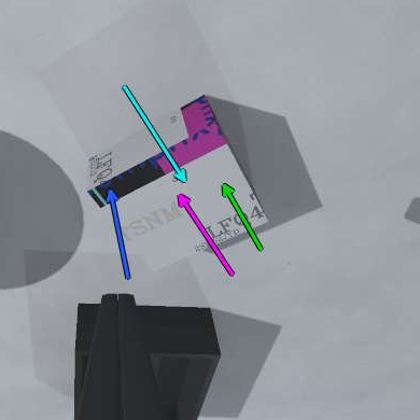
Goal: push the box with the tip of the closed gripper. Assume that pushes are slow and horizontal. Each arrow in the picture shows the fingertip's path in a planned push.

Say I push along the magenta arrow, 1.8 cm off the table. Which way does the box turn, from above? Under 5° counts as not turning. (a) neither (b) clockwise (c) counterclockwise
a
